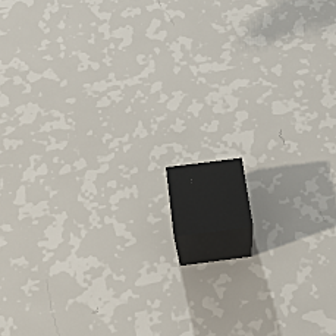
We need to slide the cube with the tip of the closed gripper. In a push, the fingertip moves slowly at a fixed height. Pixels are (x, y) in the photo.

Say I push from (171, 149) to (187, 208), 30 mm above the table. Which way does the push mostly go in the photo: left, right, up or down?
down

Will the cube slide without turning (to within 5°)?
No
